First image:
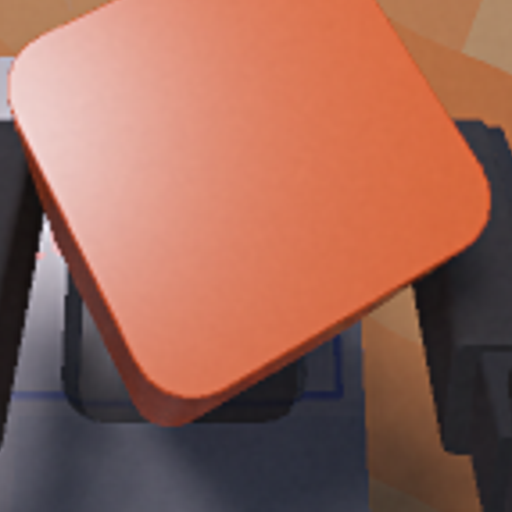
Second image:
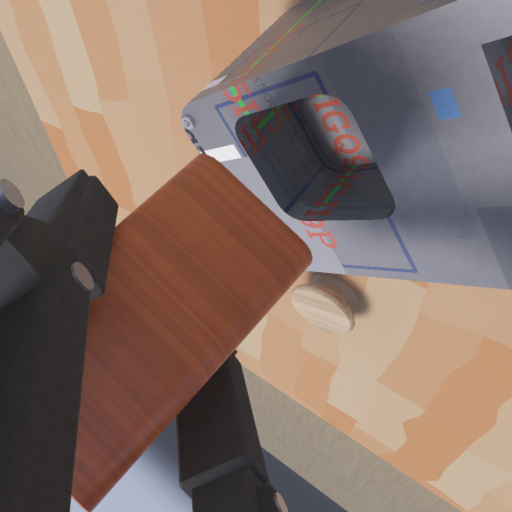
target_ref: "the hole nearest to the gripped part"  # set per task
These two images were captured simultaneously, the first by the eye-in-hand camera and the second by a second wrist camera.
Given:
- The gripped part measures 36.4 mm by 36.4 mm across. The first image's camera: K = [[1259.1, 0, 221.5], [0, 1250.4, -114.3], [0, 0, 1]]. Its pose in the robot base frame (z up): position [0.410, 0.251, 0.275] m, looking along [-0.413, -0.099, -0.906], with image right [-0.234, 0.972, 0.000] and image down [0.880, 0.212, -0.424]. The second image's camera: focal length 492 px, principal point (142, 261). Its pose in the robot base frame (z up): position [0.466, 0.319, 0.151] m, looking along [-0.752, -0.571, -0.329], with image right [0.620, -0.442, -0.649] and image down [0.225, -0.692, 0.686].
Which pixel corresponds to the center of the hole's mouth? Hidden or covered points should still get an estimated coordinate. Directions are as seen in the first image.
(185, 293)

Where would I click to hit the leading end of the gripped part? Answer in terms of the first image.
(206, 256)

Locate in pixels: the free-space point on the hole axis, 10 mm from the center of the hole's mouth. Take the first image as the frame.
(183, 285)

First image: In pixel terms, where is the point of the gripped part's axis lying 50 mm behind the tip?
(232, 182)

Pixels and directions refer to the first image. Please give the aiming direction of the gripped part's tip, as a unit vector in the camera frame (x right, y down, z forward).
[-0.06, 0.43, 0.90]

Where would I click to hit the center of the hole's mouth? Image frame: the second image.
(309, 166)

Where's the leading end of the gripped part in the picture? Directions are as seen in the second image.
(232, 231)

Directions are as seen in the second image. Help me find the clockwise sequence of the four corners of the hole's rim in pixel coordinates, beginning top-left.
(226, 120), (339, 87), (404, 219), (288, 221)

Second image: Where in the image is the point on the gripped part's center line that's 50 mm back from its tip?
(91, 370)

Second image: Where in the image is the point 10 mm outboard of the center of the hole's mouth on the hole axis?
(289, 189)

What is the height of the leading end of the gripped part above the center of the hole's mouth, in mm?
31.4 mm

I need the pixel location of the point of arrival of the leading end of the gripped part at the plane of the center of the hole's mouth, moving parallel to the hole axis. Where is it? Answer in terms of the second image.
(299, 155)

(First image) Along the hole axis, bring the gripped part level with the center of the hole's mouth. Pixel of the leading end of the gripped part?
(209, 285)

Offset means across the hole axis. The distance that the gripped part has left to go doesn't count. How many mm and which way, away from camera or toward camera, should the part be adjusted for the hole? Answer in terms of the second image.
0.9 mm away from the camera.

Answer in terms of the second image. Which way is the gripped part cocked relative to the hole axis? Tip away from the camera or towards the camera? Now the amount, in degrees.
Away, 2°

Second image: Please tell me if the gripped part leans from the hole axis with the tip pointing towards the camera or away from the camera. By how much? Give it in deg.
Away, 2°

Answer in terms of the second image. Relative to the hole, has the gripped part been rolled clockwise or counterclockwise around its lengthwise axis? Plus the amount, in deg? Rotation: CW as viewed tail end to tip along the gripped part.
Counterclockwise, 29°

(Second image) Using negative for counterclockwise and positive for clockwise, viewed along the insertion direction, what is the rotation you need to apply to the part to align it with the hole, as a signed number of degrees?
+29°

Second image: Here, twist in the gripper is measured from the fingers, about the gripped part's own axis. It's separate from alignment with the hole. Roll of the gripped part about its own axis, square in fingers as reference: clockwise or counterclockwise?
Counterclockwise
